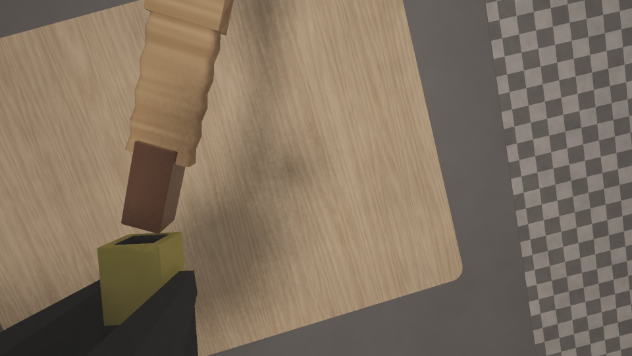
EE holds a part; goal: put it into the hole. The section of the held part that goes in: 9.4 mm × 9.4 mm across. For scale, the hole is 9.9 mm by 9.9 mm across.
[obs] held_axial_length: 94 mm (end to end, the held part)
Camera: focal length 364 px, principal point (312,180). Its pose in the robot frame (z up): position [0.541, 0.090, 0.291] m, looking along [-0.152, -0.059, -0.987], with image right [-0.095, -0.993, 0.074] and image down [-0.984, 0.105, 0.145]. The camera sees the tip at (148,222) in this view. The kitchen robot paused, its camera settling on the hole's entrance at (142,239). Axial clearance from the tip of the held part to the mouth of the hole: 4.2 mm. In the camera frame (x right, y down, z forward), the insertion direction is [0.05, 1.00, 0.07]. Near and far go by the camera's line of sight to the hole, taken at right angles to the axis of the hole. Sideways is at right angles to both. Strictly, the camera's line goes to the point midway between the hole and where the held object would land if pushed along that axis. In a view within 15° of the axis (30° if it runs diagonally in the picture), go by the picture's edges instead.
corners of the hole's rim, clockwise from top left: (112,245), (133,235), (169,234), (153,243)
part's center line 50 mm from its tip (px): (187,18)
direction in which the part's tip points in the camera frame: [-0.28, 0.93, 0.23]
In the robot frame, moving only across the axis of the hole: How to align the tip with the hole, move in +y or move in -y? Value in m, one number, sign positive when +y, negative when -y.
0.0019
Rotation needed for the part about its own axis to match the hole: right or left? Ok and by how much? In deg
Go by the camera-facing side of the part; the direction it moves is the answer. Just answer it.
left, 0.4°
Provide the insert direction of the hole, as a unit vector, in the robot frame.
[-1.00, 0.05, 0.08]
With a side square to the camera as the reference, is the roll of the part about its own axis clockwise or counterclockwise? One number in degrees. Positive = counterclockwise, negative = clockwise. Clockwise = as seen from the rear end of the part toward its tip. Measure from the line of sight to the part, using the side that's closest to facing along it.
-20.5
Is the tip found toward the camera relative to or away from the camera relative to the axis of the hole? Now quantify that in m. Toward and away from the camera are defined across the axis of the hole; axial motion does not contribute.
toward, 0.0009 m
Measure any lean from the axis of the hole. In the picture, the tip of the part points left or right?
left
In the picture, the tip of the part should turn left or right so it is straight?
right
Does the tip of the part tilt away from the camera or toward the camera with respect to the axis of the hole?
away
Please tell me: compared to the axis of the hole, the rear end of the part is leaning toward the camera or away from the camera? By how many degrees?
toward, 17.2°
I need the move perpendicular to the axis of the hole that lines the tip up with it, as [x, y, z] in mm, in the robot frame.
[0.1, 1.9, -0.2]
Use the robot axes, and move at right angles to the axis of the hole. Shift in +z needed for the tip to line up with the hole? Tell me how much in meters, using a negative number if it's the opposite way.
-0.0002
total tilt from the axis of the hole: 21.2°
